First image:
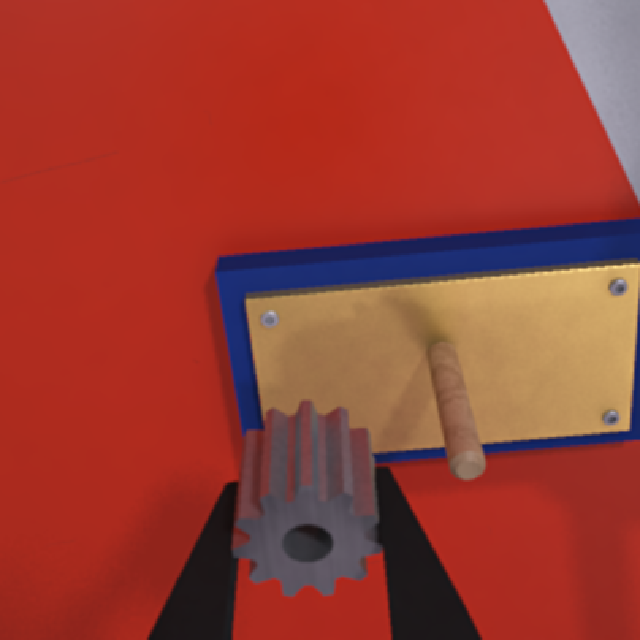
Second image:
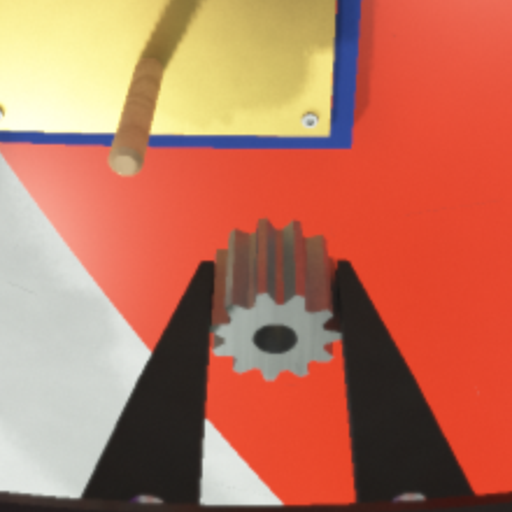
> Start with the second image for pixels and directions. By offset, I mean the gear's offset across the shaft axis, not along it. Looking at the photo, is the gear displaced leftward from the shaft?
No
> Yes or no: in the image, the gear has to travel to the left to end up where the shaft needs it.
Yes
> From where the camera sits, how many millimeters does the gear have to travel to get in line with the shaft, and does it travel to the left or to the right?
34.2 mm, to the left
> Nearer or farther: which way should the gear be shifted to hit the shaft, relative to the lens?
Nearer
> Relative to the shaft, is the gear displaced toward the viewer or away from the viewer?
Away from the viewer
